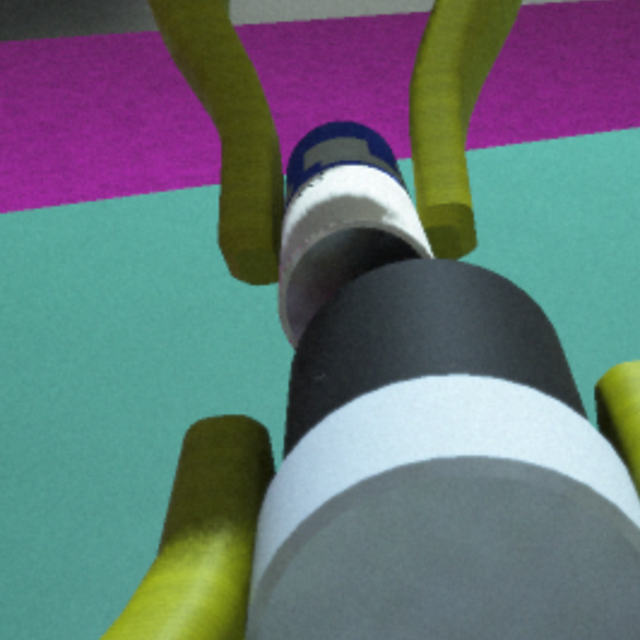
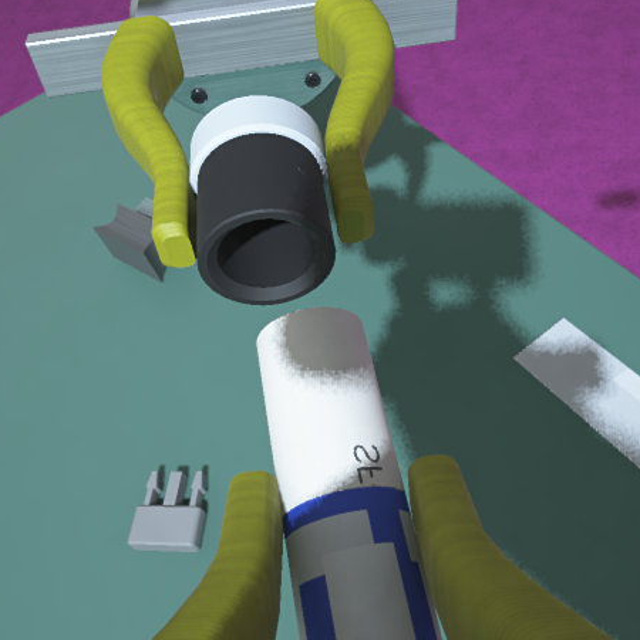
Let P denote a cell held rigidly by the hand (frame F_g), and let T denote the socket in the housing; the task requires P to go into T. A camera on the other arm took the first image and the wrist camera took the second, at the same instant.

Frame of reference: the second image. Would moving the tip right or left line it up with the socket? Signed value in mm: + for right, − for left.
-6
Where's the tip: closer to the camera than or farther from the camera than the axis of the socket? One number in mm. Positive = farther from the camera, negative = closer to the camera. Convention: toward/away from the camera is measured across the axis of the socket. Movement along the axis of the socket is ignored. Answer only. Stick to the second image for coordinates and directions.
-1
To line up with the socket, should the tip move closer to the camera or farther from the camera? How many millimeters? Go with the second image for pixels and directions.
1 mm farther
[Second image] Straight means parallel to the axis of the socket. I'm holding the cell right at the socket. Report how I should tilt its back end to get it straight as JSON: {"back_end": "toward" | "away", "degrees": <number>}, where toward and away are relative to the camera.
{"back_end": "toward", "degrees": 8.0}
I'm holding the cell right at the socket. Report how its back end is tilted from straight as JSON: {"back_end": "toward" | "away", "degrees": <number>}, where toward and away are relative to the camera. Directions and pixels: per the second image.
{"back_end": "away", "degrees": 8.0}
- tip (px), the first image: (361, 301)
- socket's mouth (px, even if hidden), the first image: (428, 385)
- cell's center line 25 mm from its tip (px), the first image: (351, 240)
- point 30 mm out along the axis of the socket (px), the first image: (410, 253)
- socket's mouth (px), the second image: (267, 261)
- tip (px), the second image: (309, 334)
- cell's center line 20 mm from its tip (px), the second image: (332, 447)
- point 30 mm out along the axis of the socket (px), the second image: (279, 398)
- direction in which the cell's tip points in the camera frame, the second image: [-0.17, -0.78, 0.60]
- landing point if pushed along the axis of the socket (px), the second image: (299, 256)
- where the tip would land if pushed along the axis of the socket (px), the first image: (363, 390)
